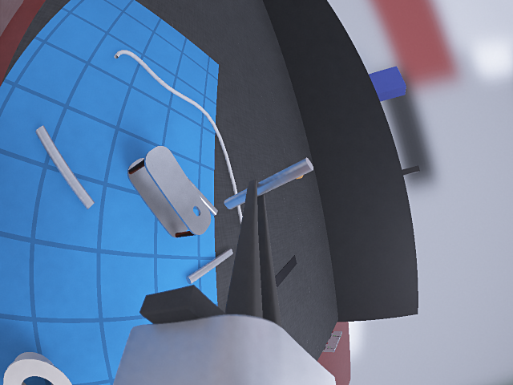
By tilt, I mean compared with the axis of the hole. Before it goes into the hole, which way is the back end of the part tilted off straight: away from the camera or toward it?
The back end is tilted 6° toward the camera.
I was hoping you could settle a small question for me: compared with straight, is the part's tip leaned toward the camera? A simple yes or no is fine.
No
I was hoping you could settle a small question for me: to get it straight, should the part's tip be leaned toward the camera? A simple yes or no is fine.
Yes
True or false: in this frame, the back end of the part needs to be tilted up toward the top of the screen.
False
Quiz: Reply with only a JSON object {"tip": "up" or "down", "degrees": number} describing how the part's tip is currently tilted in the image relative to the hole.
{"tip": "down", "degrees": 9}
